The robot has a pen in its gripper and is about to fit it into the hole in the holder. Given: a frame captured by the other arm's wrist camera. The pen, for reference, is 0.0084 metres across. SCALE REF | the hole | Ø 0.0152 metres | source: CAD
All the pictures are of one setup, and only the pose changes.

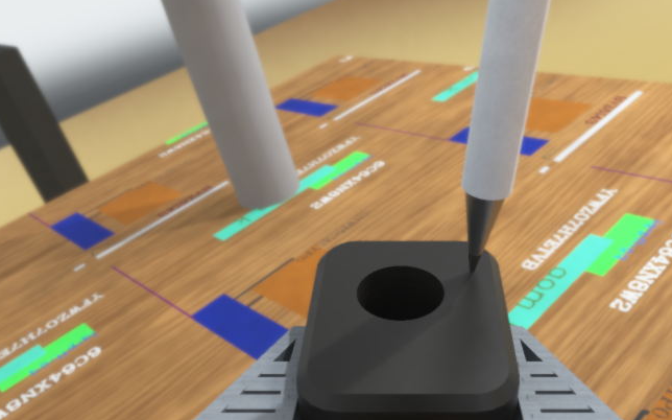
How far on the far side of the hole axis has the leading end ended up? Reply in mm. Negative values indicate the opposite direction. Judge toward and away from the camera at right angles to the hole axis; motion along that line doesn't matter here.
6.3
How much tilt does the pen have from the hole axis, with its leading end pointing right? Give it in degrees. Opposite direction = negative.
-5
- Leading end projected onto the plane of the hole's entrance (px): [471, 272]

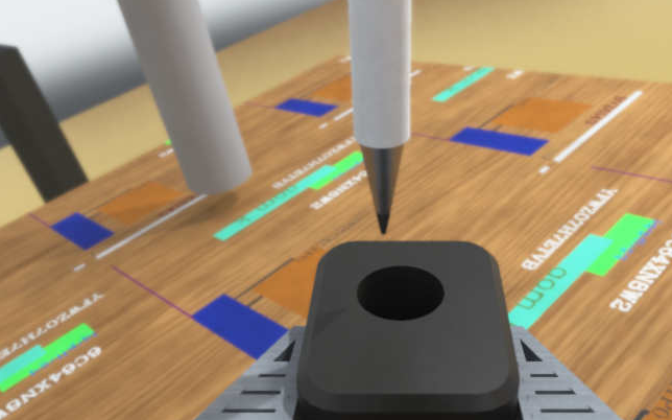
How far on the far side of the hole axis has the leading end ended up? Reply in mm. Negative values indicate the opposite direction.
1.2
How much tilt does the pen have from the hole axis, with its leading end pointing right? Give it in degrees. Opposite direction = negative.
0
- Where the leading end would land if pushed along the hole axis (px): [384, 287]

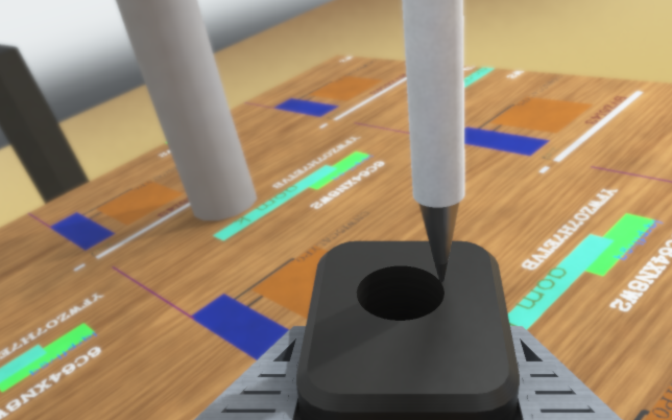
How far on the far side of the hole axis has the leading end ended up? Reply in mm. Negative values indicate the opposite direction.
3.2
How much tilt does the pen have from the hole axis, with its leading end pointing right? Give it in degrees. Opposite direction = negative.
3
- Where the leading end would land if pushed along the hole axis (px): [441, 281]

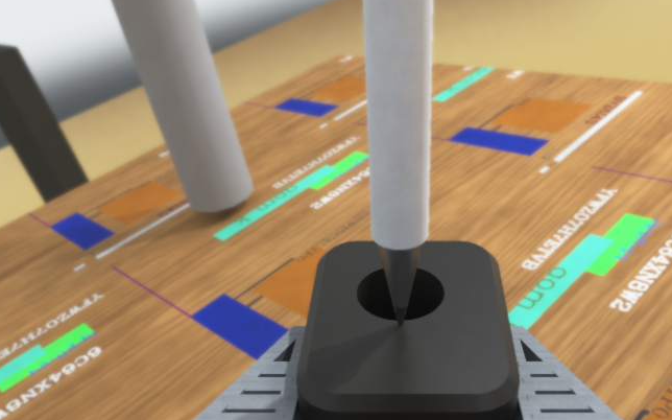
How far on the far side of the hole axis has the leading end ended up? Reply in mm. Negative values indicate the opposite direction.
-8.5
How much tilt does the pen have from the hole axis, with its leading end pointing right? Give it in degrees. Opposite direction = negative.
0
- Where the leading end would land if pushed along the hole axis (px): [400, 324]

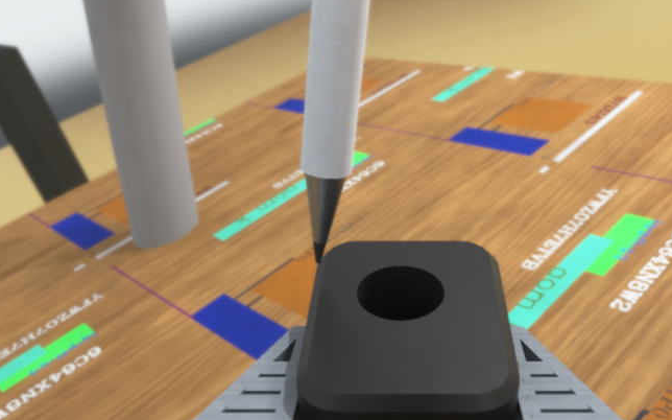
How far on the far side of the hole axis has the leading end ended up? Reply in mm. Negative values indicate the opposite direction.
5.8
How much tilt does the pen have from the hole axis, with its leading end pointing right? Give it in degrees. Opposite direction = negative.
-8
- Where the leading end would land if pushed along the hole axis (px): [319, 275]

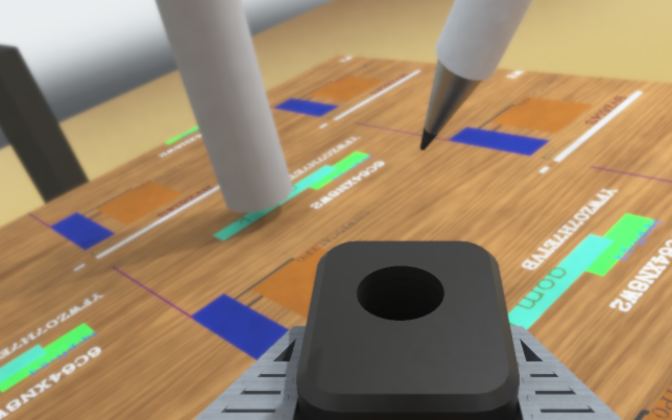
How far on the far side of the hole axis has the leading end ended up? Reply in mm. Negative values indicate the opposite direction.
-0.1
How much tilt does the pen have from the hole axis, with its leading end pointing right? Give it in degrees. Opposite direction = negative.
-18
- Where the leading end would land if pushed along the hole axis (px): [420, 292]

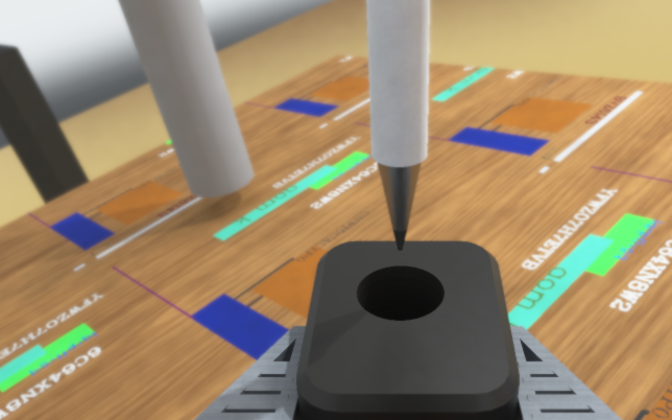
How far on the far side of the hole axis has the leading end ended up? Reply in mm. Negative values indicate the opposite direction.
0.0
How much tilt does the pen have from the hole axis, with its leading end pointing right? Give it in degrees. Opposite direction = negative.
0
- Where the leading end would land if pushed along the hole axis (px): [400, 291]
